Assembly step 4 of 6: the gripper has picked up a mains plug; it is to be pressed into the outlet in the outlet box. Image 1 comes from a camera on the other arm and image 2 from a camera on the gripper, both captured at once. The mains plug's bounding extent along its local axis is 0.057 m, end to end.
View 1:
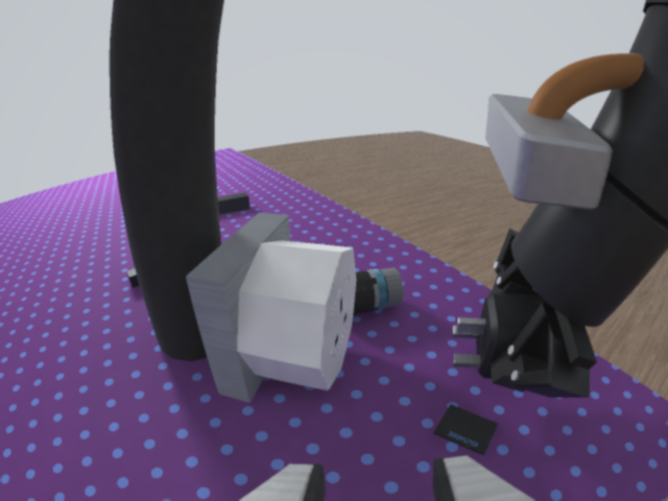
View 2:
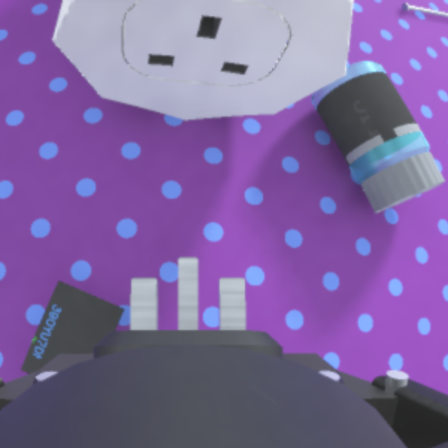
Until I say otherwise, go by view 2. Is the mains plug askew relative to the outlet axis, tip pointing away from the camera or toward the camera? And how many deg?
3° away
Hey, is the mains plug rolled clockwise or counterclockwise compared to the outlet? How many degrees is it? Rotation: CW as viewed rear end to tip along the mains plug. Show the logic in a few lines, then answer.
Across its tip, its midline runs from (127, 270) to (249, 270)
Matched to the outlet, that would run from (126, 268) to (247, 272)
So it's rolled about 8° counterclockwise
So: 8° counterclockwise
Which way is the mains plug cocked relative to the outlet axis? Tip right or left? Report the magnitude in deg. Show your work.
Tip at (188, 269)
10 mm back along its center line: (188, 312)
If it were straight, that would be at (186, 312)
The difference has a component of 1.2 px right
At about 4.39 px/mm, that's 1.2 / 4.39 = 0.3 mm
Its rear end leans asin(0.3 / 10) = 2° that way, so its tip points left
So: 2° left
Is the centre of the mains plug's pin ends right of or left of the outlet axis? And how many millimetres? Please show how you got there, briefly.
Tip at (188, 269), outlet at (203, 44)
Gap along the axis ≈ 66.3 mm
Pushed straight in, it lands at (195, 45)
Its miss has a component of 8.7 px left
Scale that way ≈ 3.62 px/mm
Offset = 8.7 / 3.62 = 2.4 mm
So: 2.4 mm left
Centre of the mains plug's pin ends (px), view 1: (455, 334)
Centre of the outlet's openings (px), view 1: (341, 316)
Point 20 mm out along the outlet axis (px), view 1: (375, 320)
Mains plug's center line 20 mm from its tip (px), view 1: (490, 336)
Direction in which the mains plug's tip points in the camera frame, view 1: [-0.97, -0.05, 0.25]
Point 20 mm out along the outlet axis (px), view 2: (202, 99)
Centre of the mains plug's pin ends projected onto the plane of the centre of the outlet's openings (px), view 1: (340, 319)
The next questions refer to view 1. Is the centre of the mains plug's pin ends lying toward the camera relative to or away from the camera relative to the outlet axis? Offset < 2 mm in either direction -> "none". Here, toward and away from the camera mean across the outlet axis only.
none
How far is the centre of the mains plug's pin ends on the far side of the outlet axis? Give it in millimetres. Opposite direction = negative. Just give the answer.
-1.3
